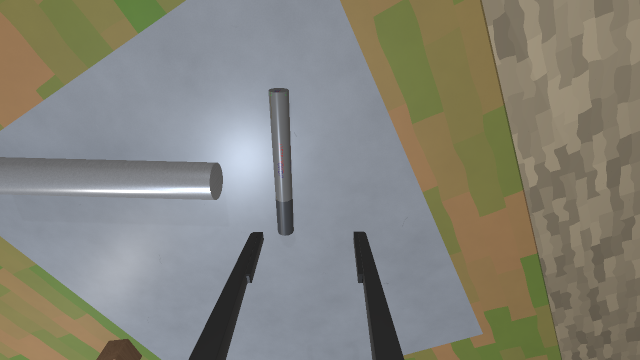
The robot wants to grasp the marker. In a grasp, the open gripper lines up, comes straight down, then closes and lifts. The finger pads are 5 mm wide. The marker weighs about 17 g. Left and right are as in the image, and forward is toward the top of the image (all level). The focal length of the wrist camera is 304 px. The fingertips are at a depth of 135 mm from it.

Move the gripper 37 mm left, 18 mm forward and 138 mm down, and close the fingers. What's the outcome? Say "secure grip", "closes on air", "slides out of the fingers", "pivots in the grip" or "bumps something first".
secure grip

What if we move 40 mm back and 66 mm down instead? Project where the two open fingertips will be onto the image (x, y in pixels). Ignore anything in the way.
(286, 220) and (343, 219)

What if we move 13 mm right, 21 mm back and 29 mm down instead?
(300, 232) and (371, 231)

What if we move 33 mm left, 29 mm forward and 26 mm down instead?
(199, 152) and (282, 151)

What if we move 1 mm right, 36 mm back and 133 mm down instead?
(296, 169) and (341, 169)

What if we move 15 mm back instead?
(266, 261) and (351, 261)

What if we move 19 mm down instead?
(270, 211) and (350, 210)

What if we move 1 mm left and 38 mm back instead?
(268, 294) and (347, 294)
